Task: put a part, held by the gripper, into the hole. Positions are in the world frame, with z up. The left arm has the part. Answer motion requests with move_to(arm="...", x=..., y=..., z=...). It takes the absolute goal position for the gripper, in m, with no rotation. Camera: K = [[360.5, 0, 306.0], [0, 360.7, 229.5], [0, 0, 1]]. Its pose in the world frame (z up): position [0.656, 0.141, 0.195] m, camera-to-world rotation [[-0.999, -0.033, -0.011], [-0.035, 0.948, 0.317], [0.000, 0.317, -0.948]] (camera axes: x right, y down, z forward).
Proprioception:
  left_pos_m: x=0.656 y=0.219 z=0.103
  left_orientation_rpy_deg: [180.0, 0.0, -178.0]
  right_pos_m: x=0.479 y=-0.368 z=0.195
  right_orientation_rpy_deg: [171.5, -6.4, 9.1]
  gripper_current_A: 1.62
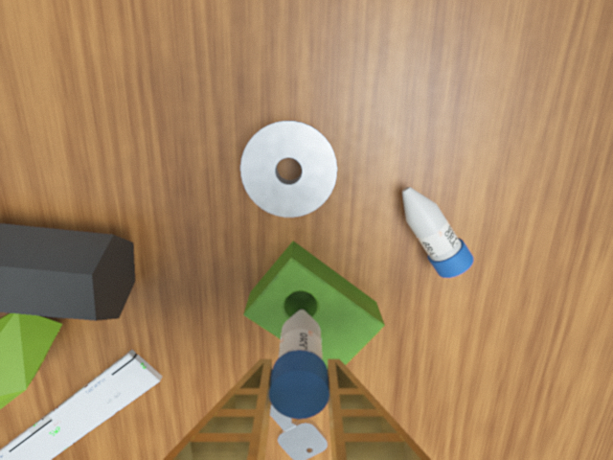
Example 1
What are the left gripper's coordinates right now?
x=0.656 y=0.219 z=0.103
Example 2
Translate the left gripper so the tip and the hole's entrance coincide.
move_to(arm="left", x=0.656, y=0.223, z=0.091)
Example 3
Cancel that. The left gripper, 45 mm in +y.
move_to(arm="left", x=0.656, y=0.264, z=0.103)
